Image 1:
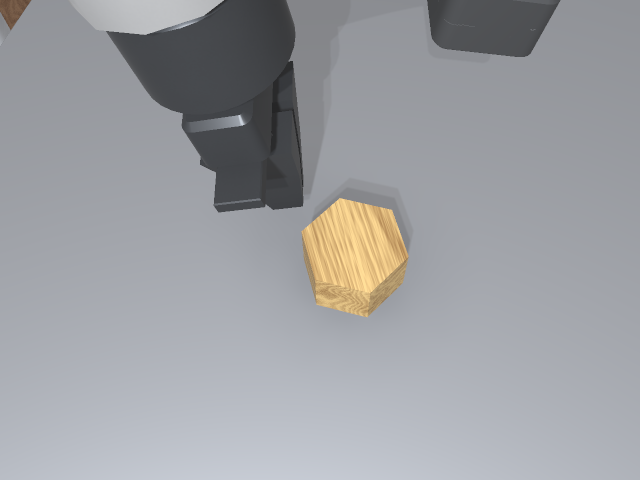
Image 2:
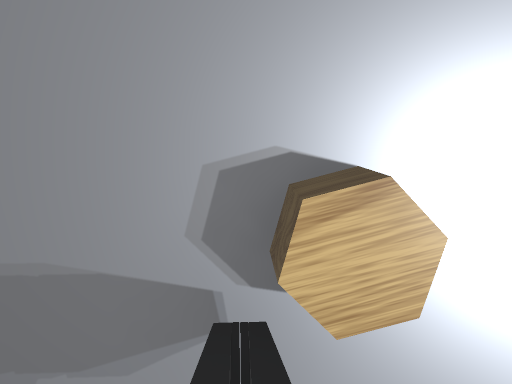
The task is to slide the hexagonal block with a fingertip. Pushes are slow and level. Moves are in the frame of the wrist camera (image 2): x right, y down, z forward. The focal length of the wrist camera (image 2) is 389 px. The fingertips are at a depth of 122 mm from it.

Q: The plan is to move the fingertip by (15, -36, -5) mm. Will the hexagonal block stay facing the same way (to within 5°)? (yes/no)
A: no

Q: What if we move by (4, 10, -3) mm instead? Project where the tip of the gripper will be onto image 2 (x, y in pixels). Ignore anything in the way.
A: (252, 376)
